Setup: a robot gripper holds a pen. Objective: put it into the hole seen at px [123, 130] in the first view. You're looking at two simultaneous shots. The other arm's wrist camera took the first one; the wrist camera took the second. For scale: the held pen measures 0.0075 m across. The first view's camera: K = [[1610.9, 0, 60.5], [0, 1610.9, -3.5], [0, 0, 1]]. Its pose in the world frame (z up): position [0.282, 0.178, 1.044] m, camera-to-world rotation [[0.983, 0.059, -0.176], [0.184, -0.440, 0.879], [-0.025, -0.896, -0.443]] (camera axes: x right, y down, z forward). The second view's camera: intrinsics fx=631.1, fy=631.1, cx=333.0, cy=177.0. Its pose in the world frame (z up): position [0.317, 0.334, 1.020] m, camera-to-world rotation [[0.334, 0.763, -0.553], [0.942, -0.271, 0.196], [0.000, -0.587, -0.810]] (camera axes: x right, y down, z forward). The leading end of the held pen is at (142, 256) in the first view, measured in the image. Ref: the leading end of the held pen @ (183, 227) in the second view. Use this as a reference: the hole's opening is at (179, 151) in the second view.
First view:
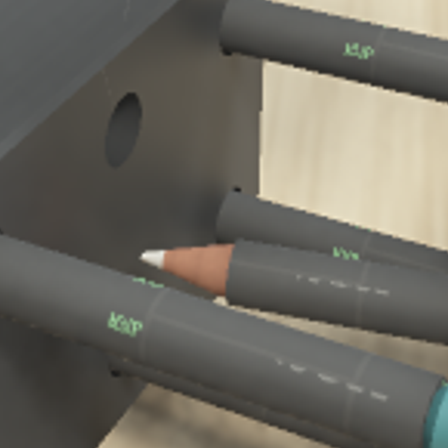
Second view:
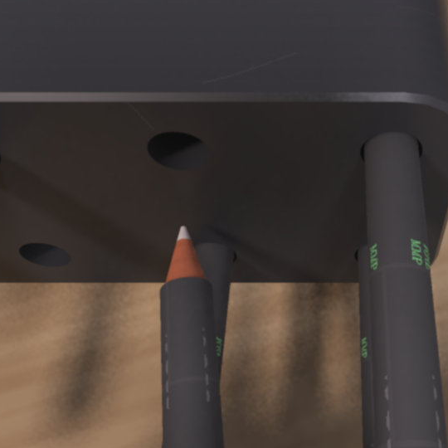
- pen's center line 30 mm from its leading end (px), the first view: (404, 302)
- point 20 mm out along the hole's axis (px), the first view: (288, 175)
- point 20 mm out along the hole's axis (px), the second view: (155, 281)
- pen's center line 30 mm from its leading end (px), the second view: (192, 422)
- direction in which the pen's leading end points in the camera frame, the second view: [-0.18, -0.79, 0.59]
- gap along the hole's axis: 3 mm
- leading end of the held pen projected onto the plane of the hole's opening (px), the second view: (186, 210)
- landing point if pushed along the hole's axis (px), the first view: (117, 248)

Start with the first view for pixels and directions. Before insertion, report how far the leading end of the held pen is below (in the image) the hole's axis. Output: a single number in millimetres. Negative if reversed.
13

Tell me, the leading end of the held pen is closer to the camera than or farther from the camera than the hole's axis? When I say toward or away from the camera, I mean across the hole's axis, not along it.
farther

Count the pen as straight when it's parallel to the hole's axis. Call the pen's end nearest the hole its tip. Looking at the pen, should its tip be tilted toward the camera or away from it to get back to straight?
away
